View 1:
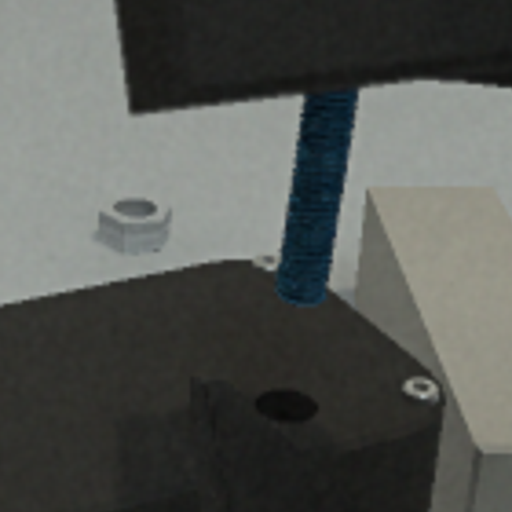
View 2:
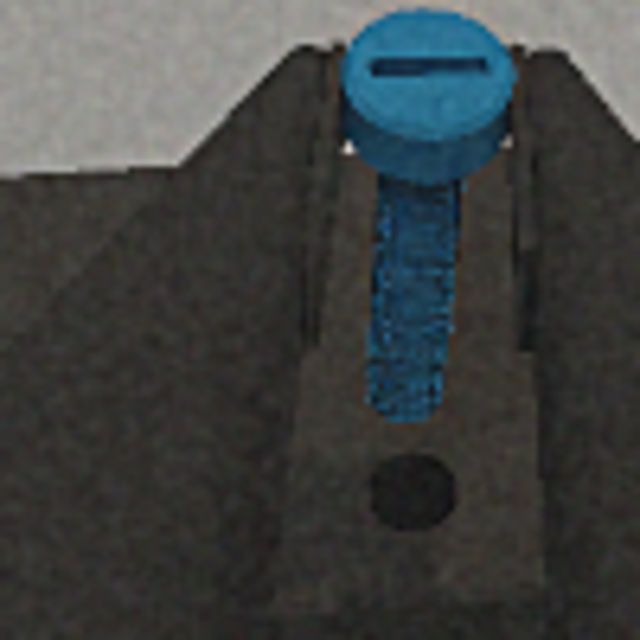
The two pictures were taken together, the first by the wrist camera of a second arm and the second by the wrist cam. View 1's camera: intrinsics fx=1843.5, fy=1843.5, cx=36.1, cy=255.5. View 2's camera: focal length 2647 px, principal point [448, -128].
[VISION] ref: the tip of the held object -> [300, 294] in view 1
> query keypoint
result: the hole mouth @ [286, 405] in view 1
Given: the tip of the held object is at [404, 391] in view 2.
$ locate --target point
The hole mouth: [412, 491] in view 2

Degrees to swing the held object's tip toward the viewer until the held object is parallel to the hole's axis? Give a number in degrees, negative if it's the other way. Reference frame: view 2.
1
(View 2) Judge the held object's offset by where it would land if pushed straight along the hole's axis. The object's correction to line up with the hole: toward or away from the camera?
Away
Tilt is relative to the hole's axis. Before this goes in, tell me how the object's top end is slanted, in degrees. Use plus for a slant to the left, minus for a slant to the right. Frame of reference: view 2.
-3°
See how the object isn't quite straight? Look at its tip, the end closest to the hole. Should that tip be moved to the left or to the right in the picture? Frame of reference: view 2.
Right
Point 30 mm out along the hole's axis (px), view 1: [308, 174]
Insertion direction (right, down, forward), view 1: [-0.02, 0.89, 0.46]
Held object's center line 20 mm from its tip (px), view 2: [416, 230]
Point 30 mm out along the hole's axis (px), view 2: [410, 259]
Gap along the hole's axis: 15.8 mm
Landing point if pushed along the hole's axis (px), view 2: [406, 508]
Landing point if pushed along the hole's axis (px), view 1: [288, 413]
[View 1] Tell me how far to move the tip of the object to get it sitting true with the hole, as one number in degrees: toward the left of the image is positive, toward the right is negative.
-3°
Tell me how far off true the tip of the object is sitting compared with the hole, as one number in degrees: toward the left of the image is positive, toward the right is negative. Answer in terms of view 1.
3°
